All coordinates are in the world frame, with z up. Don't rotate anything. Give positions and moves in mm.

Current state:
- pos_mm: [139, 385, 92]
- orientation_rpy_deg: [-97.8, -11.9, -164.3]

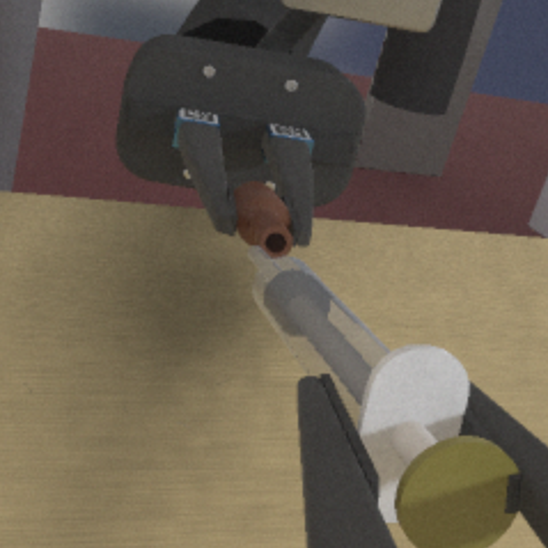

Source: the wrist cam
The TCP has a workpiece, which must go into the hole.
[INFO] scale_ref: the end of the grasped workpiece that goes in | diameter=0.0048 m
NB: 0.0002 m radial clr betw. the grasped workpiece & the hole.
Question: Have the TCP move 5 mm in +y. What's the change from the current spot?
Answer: [0, 5, 0]
